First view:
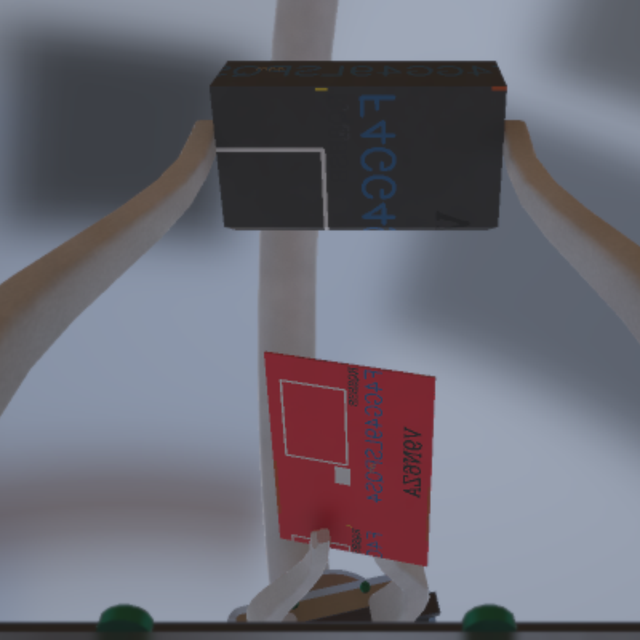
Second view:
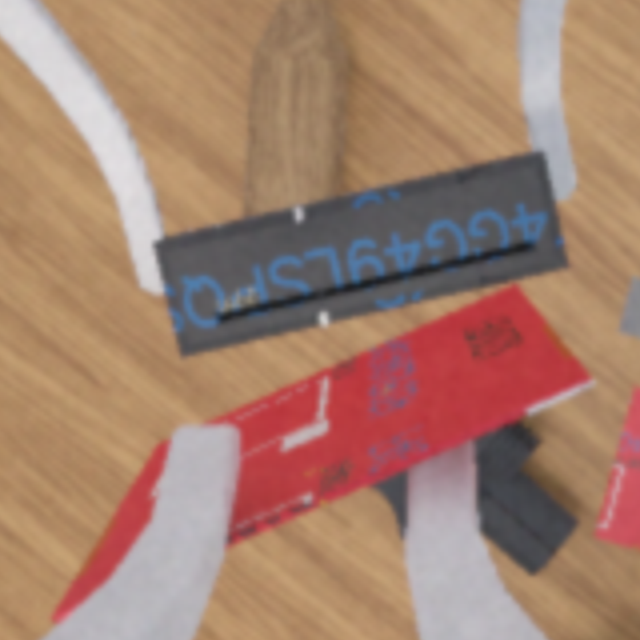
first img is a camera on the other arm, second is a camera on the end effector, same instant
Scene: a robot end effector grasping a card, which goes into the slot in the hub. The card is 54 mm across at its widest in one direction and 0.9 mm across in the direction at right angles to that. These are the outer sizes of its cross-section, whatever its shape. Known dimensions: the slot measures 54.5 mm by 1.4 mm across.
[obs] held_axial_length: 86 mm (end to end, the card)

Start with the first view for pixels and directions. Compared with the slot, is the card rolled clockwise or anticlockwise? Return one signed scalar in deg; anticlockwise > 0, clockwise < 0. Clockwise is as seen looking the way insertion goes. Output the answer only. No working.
11
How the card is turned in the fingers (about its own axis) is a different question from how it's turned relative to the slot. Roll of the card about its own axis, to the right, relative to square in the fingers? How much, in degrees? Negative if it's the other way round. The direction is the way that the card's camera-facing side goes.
-26
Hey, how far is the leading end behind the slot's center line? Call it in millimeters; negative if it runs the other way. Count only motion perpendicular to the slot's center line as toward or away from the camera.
7
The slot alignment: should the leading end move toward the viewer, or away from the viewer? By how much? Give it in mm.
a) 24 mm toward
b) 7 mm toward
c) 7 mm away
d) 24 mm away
b
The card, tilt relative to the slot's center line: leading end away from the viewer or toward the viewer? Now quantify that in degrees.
toward, 2°
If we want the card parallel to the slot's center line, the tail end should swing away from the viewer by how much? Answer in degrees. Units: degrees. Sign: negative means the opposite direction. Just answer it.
-2
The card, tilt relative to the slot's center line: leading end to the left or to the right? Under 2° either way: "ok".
ok
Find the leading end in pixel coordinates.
(348, 364)
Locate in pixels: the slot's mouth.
(368, 206)
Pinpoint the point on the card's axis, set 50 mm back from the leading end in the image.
(351, 480)
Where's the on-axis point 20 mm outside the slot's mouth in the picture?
(369, 270)
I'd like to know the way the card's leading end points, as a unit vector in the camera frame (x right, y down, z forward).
[0.01, -0.90, -0.43]
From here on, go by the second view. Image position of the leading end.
(336, 367)
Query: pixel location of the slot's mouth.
(375, 281)
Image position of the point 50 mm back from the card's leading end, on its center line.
(328, 431)
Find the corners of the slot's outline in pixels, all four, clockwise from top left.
(221, 313), (527, 242), (529, 250), (223, 321)
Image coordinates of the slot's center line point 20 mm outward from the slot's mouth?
(375, 289)
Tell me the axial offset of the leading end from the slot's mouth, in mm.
58 mm
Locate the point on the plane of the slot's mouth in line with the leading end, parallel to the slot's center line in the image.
(342, 329)
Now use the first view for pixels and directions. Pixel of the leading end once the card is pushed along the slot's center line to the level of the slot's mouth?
(342, 195)
